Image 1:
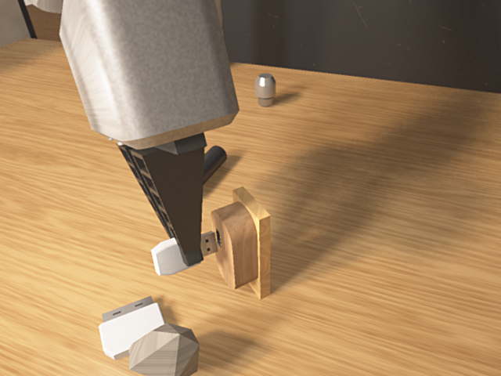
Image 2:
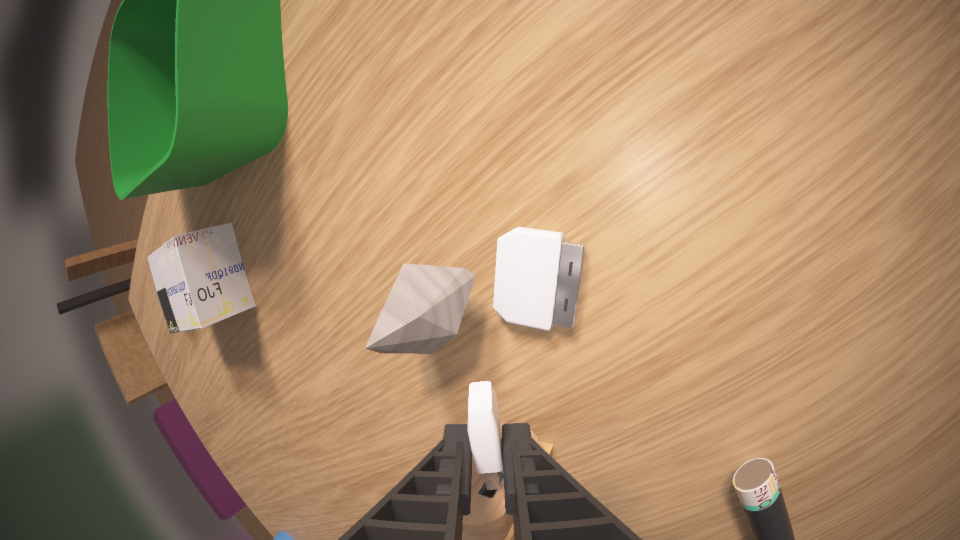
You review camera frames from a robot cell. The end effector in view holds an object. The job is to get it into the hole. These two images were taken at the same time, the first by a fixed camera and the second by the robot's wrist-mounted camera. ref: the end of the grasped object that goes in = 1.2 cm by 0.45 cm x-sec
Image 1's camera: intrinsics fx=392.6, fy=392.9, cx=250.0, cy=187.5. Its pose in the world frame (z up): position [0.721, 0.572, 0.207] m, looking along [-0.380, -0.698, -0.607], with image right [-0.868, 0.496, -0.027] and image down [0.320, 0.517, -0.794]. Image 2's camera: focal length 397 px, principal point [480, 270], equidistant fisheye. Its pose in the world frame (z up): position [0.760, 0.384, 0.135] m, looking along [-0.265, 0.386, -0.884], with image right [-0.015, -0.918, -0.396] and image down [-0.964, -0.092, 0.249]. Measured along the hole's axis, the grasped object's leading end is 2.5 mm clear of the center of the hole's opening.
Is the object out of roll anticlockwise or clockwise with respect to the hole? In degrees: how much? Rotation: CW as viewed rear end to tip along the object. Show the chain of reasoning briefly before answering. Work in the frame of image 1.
Across its tip, its midline runs from [213, 231] to [216, 250]
Matched to the hole, that would run from [215, 233] to [214, 248]
So it's rolled about 23° anticlockwise
Answer: Anticlockwise, 23°
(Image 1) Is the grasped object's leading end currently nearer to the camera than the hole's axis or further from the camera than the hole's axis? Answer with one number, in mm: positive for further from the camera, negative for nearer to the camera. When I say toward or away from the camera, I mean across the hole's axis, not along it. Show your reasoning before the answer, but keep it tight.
Image 1: tip at [214, 241], hole at [218, 238]
Image 2: tip at [493, 476], hole at [492, 483]
Let g be the gap along the axis, d the offset away from image 1's camera, and s the offset downward in image 1
s ≈ 0.7 mm
In image 1 it looks 2.6 mm out along the axis: 0.96 g + 0.27 d = 2.6
In image 2 it looks 0.3 mm across the axis (right is positive): 0.91 d - 0.42 s = 0.3
Solving: g = 2.5 mm, d = 0.7 mm
Answer: +0.7
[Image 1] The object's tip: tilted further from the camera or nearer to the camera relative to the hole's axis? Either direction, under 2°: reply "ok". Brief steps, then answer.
If it were straight, the object would be seen about 75° from end-on
It's seen about 68° from end-on
Its rear end leans 75 - 68 = 7° nearer to the camera, so its tip points further from the camera
Answer: Further
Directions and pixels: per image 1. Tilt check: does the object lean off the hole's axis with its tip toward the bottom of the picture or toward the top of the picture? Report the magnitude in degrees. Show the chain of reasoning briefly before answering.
Tip at [214, 241]
30 mm back along its center line: [166, 258]
If it were straight, that would be at [165, 261]
The difference has a component of 2.1 px toward the top of the picture
At about 1.84 px/mm, that's 2.1 / 1.84 = 1.1 mm
Its rear end leans asin(1.1 / 30) = 2° that way, so its tip points toward the bottom of the picture
Answer: Down, 2°
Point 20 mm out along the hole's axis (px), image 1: [186, 251]
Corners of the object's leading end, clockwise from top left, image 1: [211, 230], [214, 232], [218, 251], [214, 249]
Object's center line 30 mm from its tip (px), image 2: [482, 411]
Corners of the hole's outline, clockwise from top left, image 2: [492, 469], [505, 473], [492, 498], [477, 493]
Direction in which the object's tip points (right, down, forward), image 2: [0.12, 0.93, 0.35]
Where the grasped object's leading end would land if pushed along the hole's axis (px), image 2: [493, 481]
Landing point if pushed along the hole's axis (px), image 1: [218, 239]
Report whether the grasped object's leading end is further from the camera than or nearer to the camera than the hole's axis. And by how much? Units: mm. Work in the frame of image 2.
Further, 0.9 mm
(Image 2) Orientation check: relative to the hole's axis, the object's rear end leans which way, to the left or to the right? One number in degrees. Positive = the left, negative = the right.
+6
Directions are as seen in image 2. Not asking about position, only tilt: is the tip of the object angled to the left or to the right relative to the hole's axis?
Right
